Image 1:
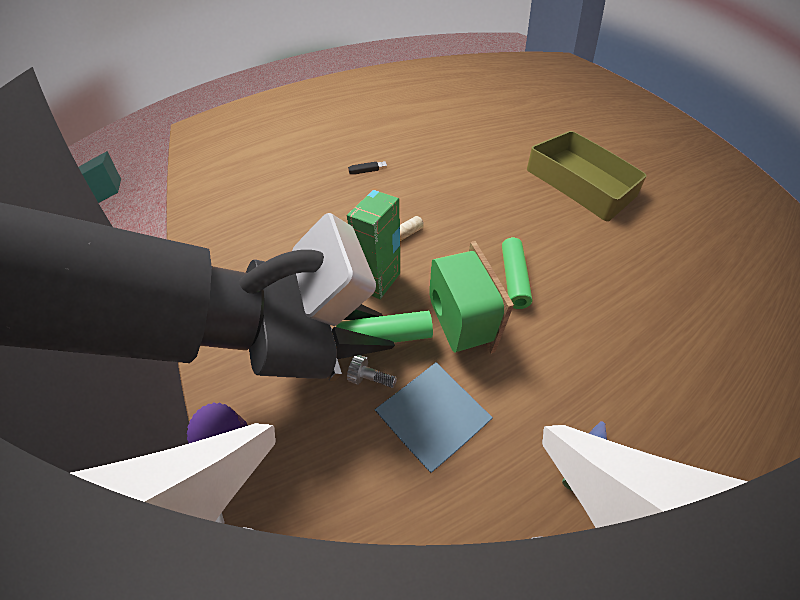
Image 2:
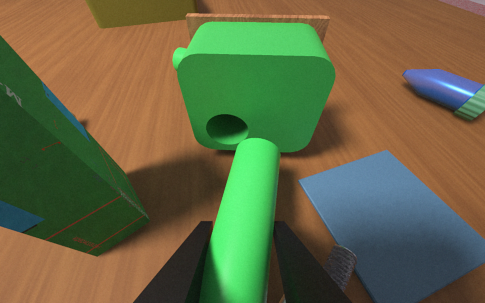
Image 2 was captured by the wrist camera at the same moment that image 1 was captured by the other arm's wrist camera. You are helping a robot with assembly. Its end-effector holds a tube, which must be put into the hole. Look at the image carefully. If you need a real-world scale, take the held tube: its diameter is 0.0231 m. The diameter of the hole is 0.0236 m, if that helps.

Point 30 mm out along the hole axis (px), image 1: [404, 310]
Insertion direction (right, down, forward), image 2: [0.05, -0.78, 0.62]
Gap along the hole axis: 12.6 mm
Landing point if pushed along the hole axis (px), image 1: [443, 320]
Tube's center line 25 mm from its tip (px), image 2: [249, 196]
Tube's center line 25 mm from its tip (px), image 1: [400, 327]
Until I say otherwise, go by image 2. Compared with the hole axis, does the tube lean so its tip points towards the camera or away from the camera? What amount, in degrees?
0.1° away
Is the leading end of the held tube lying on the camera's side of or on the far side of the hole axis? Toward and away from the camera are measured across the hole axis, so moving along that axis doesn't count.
Far side
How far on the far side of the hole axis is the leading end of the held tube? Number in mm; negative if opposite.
2.5
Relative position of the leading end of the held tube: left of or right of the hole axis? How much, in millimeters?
17.5 mm right
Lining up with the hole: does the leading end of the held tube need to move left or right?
Left
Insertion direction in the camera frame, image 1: [0.96, -0.24, 0.17]
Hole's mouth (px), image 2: [227, 130]
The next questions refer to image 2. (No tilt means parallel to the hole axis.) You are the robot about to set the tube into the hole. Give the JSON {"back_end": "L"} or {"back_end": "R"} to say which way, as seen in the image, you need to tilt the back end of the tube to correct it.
{"back_end": "R"}
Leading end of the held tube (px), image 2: [258, 153]
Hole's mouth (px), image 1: [437, 302]
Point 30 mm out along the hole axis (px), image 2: [220, 177]
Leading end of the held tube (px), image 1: [430, 324]
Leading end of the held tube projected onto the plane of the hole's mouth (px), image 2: [258, 135]
